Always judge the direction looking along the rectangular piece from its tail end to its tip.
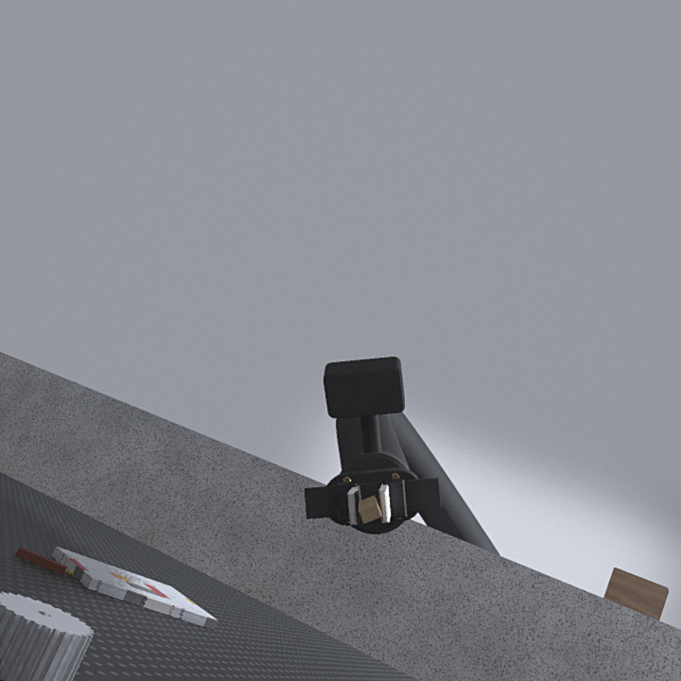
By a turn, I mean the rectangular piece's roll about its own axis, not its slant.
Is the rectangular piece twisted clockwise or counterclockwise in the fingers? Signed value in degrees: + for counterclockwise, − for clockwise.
-17
